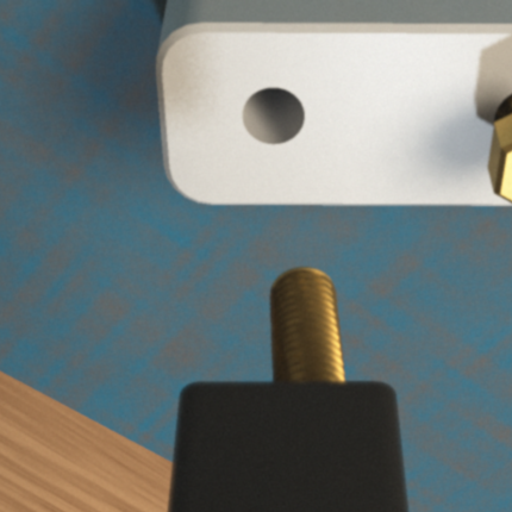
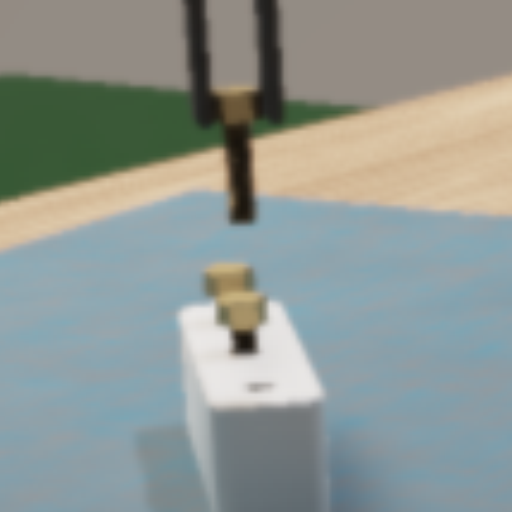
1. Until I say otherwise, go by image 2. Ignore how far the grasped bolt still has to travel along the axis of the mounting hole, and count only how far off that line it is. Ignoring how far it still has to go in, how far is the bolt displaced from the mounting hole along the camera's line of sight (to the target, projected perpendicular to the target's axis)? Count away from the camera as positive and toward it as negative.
+2.8 mm

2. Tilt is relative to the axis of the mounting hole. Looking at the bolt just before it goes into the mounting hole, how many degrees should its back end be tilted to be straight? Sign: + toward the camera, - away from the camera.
+1.9°

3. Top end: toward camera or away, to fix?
toward

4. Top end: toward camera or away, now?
away

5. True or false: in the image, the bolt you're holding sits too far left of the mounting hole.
True

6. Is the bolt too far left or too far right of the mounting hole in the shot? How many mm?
Left, 0.8 mm
